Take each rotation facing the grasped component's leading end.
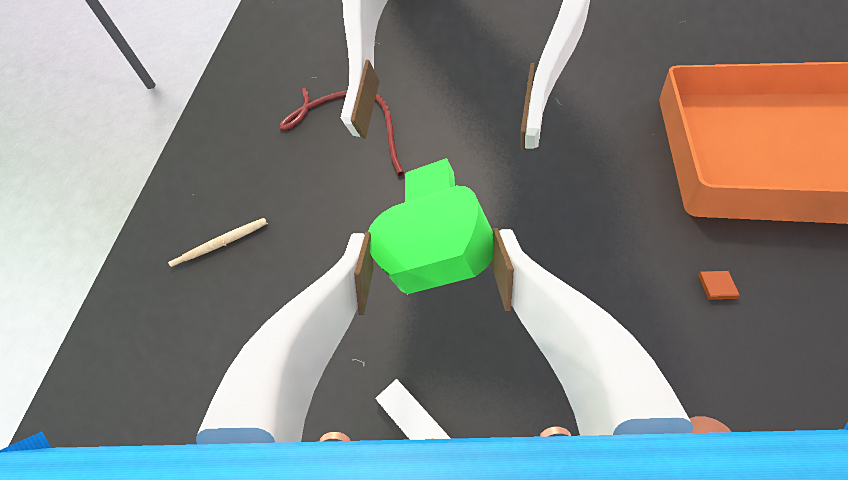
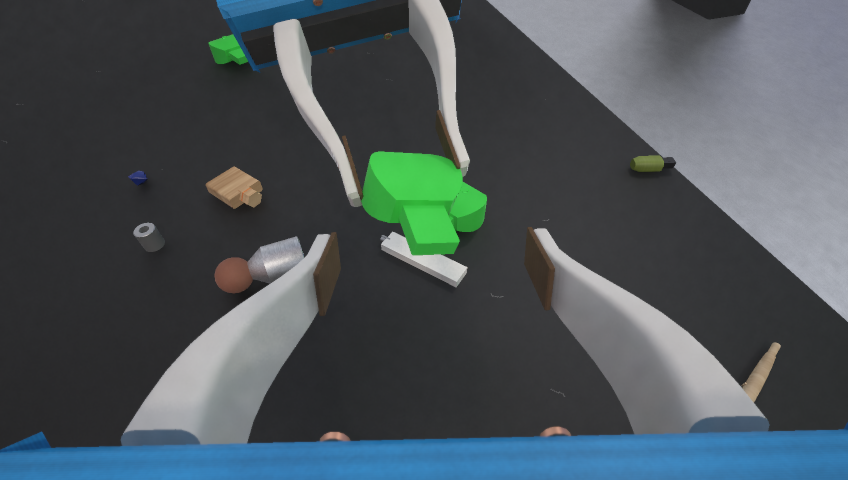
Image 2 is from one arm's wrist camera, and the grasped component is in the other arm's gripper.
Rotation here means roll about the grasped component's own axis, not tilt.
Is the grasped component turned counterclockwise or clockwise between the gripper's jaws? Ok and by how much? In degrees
22.4° clockwise
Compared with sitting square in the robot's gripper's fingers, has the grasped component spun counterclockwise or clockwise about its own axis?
clockwise
